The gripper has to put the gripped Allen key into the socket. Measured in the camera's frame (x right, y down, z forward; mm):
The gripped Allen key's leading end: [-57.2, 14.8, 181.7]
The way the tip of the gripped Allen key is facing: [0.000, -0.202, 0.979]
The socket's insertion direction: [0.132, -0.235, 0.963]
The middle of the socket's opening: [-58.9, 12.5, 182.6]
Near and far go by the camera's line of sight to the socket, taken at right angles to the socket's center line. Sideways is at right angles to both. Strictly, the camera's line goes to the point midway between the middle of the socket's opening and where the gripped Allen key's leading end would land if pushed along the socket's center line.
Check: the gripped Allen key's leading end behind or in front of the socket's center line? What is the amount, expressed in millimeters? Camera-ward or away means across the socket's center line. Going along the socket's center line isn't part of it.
In front, 0.4 mm
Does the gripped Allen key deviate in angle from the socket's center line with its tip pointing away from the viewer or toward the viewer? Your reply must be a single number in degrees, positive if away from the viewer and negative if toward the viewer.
7.4
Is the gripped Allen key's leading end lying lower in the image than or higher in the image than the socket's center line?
Lower
